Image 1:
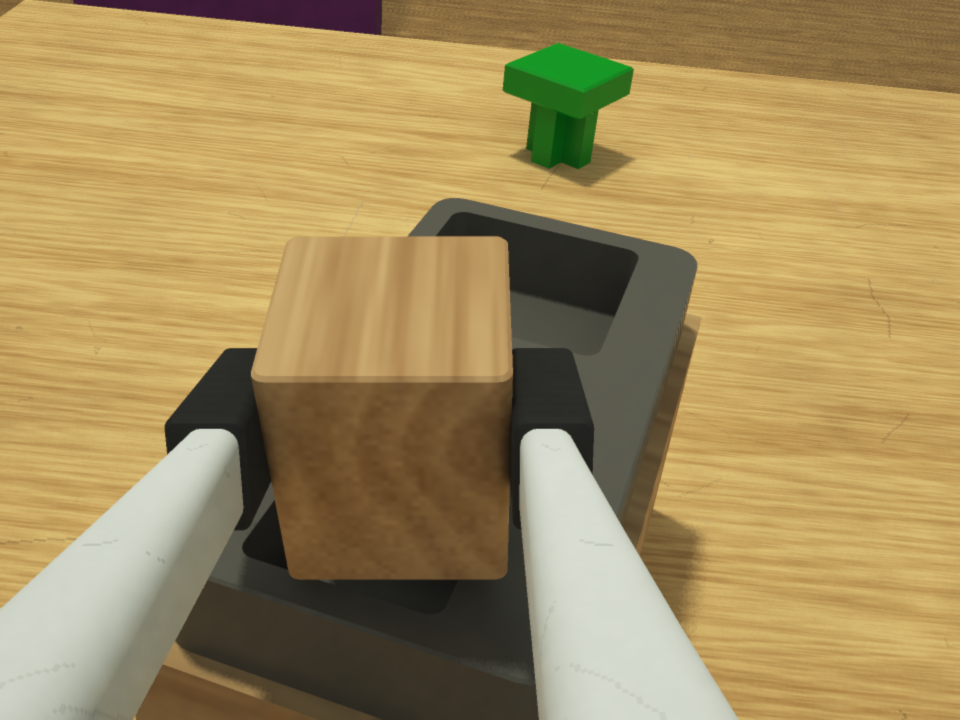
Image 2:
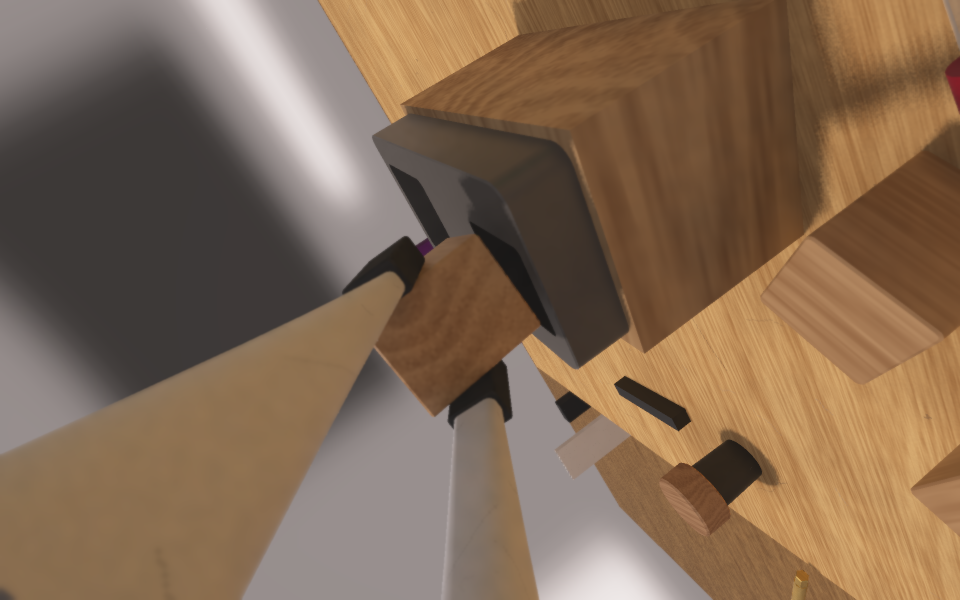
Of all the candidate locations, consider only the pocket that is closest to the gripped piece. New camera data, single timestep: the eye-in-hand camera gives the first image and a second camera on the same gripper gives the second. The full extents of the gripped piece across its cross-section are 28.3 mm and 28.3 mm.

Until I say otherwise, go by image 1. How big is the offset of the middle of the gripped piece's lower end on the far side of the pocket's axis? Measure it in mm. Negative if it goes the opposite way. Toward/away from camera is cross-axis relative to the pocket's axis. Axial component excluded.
-3
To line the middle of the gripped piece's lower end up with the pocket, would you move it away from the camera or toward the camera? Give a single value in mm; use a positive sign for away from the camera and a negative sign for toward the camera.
3
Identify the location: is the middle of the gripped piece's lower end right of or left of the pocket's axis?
Right
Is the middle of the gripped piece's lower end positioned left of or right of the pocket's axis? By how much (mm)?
Right, 3 mm
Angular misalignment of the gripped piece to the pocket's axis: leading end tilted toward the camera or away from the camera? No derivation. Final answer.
Away
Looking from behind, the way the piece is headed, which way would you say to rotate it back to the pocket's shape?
Clockwise.
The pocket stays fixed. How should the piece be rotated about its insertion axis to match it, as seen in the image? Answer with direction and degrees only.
clockwise 18.6 degrees
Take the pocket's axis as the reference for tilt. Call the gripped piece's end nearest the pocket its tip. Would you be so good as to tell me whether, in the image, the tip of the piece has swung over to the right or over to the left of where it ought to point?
It has swung 4.7° over to the right.
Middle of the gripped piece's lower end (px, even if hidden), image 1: [403, 499]
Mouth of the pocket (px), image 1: [379, 511]
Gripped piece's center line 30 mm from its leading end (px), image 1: [391, 330]
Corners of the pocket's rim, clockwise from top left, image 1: [329, 423], [507, 474], [440, 619], [235, 552]
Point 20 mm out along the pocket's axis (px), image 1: [382, 404]
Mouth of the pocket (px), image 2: [511, 277]
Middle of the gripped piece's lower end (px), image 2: [491, 278]
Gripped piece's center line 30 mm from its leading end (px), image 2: [402, 351]
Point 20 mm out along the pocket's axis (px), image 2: [451, 318]
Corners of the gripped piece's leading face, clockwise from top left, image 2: [448, 238], [477, 233], [541, 324], [502, 312]
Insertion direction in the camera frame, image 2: [0.82, -0.55, 0.16]
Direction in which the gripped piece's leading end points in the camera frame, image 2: [0.76, -0.62, 0.19]
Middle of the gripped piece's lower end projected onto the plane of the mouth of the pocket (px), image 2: [508, 267]
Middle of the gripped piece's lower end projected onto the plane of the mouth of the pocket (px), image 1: [402, 526]
